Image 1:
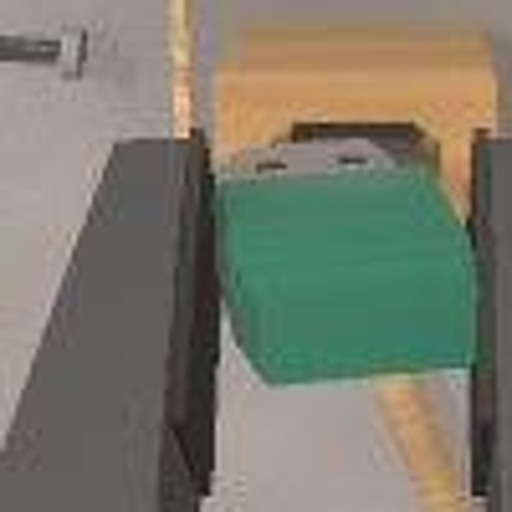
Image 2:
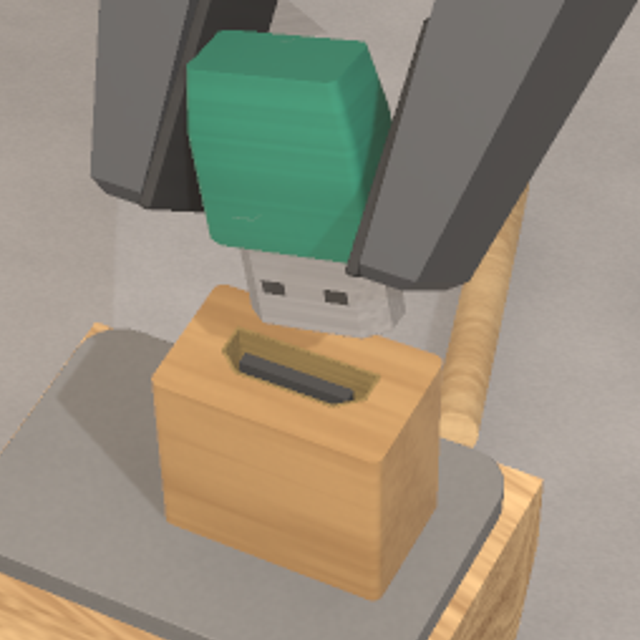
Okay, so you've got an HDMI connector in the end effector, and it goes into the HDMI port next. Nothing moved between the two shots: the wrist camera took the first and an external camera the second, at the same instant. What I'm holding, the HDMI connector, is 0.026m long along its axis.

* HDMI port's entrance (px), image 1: [354, 150]
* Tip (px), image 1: [302, 168]
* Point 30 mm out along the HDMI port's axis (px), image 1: [340, 269]
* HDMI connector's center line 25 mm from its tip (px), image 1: [365, 322]
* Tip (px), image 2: [323, 317]
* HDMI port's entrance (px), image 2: [295, 370]
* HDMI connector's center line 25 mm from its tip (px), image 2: [278, 71]
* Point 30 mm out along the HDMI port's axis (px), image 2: [287, 131]
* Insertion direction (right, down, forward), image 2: [0.14, 0.59, 0.79]
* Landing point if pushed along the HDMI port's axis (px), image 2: [325, 393]
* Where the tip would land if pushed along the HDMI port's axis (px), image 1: [310, 135]

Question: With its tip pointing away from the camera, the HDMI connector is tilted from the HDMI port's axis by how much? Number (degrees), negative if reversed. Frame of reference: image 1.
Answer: -5.5

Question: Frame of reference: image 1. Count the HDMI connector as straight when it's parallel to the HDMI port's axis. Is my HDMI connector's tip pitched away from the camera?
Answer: No.

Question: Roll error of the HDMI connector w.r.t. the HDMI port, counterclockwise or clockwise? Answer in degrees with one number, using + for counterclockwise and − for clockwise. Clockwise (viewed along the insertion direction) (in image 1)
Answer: 0.0

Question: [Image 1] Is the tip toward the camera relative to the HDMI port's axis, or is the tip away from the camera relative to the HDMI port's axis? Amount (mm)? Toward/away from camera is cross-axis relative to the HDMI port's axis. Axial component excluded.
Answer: Toward, 0.7 mm

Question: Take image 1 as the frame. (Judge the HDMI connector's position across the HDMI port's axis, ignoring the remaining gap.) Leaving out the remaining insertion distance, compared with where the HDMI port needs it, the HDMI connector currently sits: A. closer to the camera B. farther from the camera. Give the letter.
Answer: A

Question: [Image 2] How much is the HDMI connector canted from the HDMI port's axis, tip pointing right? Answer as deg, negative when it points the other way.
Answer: 7.4
